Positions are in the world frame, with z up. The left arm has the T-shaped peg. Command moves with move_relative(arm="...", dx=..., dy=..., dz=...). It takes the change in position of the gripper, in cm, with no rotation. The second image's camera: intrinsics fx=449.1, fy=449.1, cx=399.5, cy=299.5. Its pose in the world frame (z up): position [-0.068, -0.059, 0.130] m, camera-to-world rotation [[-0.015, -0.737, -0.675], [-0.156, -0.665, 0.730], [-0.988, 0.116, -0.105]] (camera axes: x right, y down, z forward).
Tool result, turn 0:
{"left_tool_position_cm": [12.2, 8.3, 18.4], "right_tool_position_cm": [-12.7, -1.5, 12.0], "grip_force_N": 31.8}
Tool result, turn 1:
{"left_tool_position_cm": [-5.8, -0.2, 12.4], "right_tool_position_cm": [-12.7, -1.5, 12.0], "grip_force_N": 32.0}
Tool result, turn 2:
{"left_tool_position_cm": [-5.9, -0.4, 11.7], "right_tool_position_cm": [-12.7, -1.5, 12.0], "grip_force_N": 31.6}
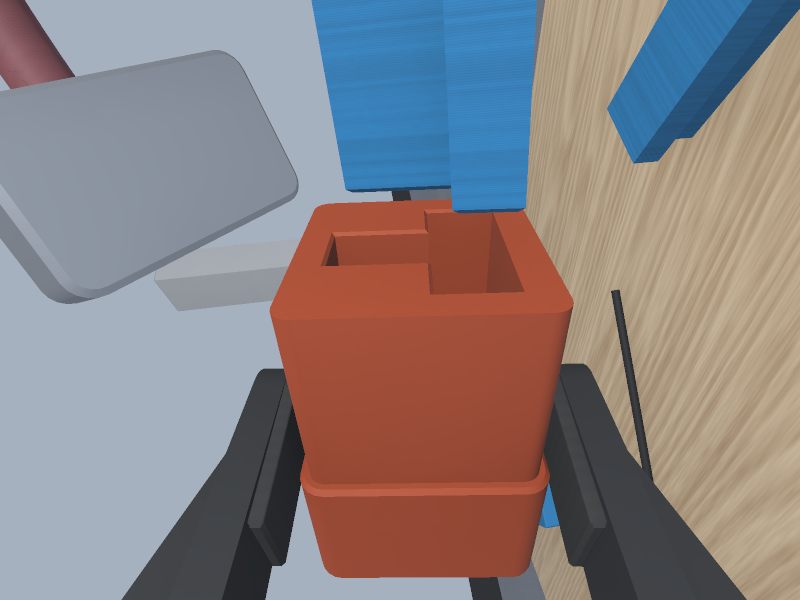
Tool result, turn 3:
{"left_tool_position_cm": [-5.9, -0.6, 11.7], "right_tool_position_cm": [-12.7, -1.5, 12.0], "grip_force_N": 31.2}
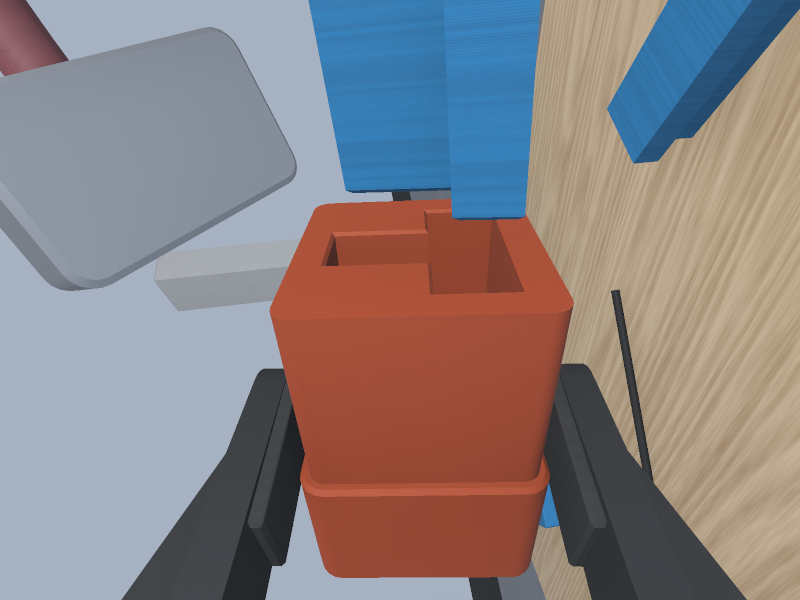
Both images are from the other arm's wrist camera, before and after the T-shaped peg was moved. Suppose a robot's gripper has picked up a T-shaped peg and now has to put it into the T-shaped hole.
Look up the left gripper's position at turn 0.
[12.2, 8.3, 18.4]
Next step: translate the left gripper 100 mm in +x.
move_relative(arm="left", dx=10.0, dy=0.0, dz=0.0)
